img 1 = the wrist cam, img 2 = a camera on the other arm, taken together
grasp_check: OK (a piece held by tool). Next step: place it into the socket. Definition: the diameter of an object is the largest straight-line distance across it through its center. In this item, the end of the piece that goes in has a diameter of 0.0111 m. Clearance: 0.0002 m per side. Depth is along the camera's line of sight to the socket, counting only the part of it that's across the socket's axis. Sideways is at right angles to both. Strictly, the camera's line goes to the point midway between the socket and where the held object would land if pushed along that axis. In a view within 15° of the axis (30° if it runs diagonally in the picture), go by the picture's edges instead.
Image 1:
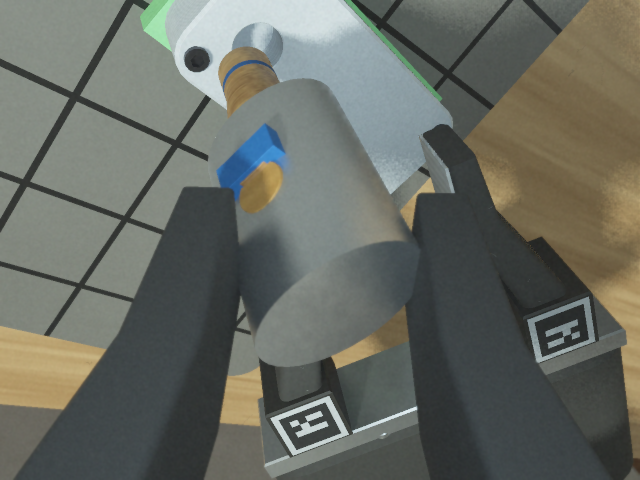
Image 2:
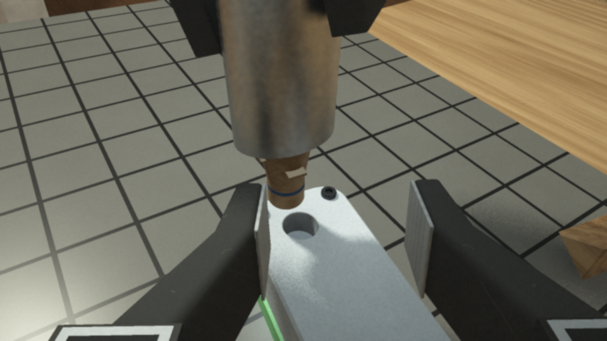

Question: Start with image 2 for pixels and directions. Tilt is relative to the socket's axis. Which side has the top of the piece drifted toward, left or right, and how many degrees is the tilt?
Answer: Left, 2°
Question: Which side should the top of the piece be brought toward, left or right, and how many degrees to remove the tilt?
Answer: Right, 2°
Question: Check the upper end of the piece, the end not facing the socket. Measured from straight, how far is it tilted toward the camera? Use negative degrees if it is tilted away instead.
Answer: 3°
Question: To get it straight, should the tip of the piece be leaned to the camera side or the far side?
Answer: Lean it 3° to the camera side.
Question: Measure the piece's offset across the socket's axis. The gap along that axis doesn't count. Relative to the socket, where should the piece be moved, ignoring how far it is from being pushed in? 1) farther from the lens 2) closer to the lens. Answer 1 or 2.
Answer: 2
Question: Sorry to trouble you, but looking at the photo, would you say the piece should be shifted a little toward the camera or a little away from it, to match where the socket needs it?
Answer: toward
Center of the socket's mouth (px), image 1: (258, 48)
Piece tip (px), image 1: (244, 70)
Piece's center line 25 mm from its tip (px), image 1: (272, 140)
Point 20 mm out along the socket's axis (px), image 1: (282, 91)
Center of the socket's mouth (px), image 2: (300, 225)
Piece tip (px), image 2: (286, 196)
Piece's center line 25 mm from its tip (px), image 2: (284, 132)
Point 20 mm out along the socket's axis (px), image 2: (304, 178)
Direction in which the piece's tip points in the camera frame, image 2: [-0.01, 0.72, 0.69]
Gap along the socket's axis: 10.1 mm
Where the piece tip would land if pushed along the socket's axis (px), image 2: (285, 219)
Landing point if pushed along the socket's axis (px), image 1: (234, 49)
